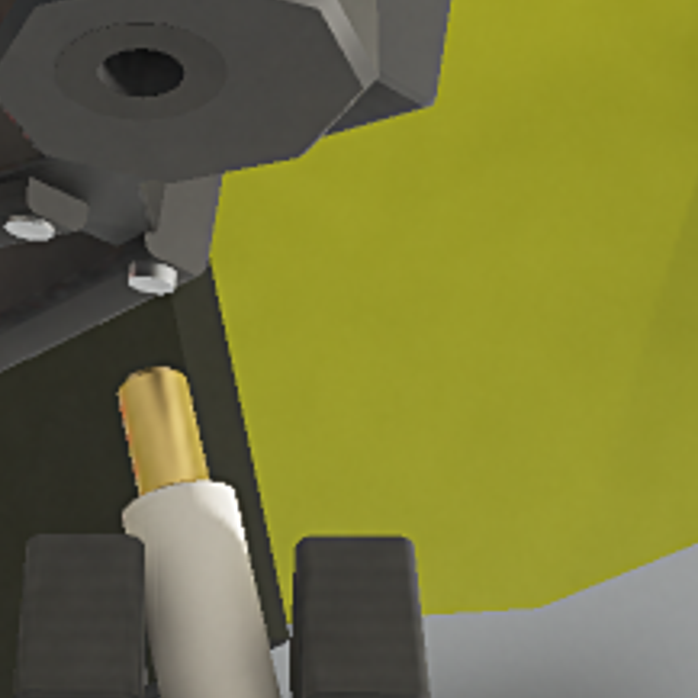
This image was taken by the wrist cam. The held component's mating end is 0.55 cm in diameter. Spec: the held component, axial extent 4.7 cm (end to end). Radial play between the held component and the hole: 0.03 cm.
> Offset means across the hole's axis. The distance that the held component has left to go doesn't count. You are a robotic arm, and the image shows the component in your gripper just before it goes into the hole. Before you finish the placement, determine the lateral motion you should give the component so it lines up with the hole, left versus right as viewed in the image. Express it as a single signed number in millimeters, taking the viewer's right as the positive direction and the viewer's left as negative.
-1.0 mm
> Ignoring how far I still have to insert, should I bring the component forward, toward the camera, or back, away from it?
I should bring it forward.
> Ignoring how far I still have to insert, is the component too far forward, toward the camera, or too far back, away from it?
It's too far back.
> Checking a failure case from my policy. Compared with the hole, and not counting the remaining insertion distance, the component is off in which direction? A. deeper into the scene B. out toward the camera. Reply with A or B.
A
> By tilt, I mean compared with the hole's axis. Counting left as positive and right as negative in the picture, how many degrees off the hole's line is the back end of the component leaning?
-12°
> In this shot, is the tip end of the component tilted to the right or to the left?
It's tilted to the left.
